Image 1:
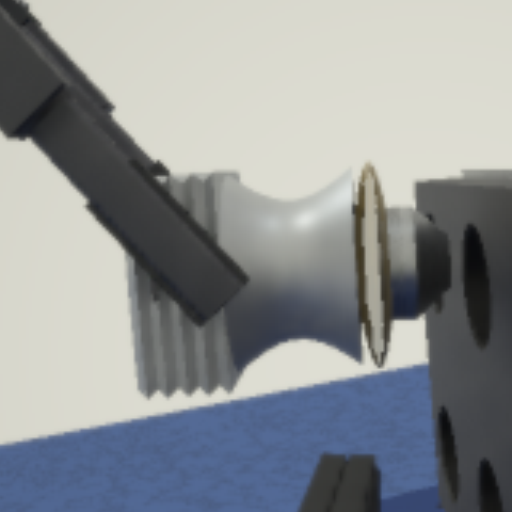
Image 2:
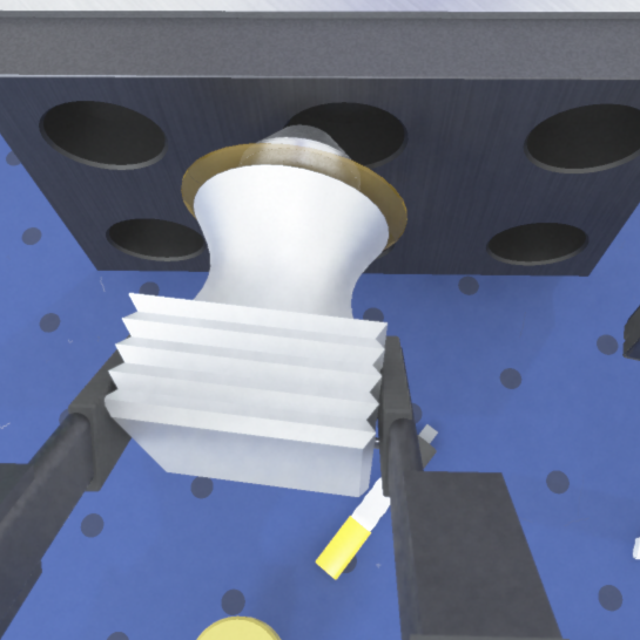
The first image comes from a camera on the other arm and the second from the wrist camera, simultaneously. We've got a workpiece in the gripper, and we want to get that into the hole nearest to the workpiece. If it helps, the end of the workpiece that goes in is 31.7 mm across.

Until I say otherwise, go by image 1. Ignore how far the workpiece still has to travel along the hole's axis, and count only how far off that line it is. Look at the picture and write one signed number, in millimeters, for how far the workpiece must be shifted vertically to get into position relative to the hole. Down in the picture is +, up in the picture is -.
+8 mm
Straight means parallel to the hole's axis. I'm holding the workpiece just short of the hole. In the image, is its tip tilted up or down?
Down
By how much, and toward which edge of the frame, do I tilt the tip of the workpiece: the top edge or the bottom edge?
2° toward the top edge
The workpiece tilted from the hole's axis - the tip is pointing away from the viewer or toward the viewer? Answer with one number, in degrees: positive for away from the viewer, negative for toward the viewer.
-6
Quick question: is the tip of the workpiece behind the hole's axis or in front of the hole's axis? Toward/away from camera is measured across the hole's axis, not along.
Behind
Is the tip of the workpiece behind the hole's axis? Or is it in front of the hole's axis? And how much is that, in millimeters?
Behind, 9 mm
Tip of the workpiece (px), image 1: (448, 260)
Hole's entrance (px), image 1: (475, 286)
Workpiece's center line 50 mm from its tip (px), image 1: (269, 271)
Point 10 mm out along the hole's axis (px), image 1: (439, 290)
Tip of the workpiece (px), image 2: (305, 141)
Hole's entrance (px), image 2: (344, 139)
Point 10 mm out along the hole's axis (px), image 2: (344, 170)
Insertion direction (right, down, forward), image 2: [0.02, -0.91, 0.42]
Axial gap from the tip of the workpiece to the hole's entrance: 5 mm
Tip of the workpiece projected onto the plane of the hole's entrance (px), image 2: (306, 125)
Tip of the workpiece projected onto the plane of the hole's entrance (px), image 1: (466, 259)
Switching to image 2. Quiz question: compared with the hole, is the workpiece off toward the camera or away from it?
Toward it
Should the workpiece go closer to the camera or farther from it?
Farther
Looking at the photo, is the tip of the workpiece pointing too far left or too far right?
It's pointing too far right.
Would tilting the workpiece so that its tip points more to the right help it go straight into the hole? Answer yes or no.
no
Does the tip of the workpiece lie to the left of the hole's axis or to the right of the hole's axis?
Left
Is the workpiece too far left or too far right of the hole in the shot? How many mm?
Left, 11 mm
